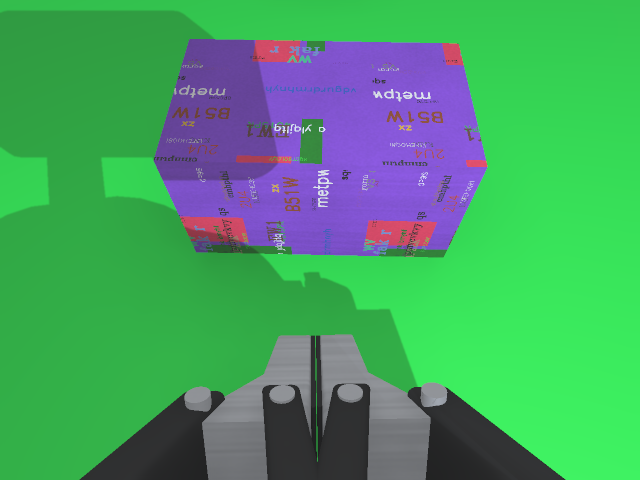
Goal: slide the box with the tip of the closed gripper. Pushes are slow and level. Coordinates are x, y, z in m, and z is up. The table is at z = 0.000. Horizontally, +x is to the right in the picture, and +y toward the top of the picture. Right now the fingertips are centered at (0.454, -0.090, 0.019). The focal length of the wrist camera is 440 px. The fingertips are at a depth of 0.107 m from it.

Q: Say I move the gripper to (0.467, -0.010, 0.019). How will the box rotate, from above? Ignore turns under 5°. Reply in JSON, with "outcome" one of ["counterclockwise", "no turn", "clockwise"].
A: {"outcome": "counterclockwise"}
